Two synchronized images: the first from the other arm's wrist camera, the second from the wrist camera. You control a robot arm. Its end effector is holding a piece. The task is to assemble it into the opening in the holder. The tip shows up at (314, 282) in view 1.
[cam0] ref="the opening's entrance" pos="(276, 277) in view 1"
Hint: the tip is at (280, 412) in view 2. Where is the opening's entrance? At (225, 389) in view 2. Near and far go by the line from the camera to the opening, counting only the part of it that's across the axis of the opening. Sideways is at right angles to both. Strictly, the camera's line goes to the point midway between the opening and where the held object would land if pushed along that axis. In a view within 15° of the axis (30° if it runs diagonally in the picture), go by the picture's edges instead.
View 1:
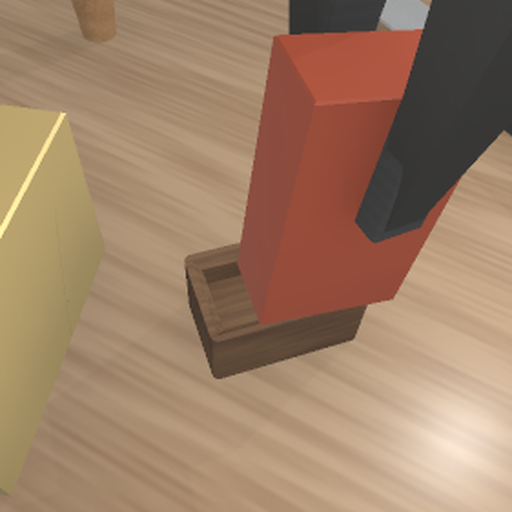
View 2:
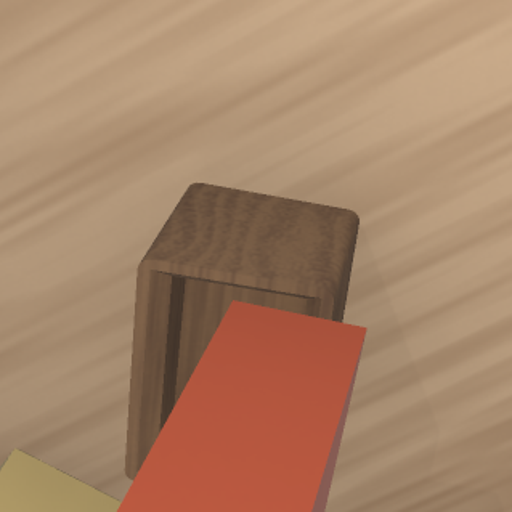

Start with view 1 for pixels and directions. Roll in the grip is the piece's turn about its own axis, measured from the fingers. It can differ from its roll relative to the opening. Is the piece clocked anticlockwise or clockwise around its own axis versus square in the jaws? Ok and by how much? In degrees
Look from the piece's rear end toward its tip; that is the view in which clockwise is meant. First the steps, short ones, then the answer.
Across its tip, its midline runs from (247, 294) to (376, 271)
Square in the fingers, that would run from (253, 304) to (370, 262)
So it's rolled about 11° clockwise
Answer: 11° clockwise
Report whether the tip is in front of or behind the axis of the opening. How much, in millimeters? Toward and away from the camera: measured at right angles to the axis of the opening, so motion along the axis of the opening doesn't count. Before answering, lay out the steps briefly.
View 1: tip at (314, 282), opening at (276, 277)
View 2: tip at (280, 412), opening at (225, 389)
Let g be the gap along the axis, d the offset away from view 1's camera, and s the offset to the right in view 1
s ≈ 8.2 mm
In view 1 it looks -0.1 mm out along the axis: 0.59 g + 0.81 d - 0.05 s = -0.1
In view 2 it looks 0.5 mm out along the axis: 0.7 g - 0.21 d - 0.68 s = 0.5
Solving: g = 7.2 mm, d = -4.9 mm
Answer: 4.9 mm in front
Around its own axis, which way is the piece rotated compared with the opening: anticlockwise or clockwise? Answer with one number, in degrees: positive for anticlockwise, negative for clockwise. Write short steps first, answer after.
Across its tip, its midline runs from (247, 294) to (376, 271)
Matched to the opening, that would run from (248, 295) to (375, 269)
So it's rolled about 2° clockwise
Answer: -2
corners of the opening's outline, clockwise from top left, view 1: (201, 264), (323, 234), (352, 289), (223, 324)
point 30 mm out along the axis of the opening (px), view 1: (288, 178)
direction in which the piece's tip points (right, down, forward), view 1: [-0.13, 0.59, 0.80]
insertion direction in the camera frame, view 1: [-0.04, 0.55, 0.83]
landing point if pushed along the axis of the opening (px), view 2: (294, 372)
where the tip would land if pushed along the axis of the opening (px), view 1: (310, 301)
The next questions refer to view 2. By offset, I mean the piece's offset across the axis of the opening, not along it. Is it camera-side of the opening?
Yes.
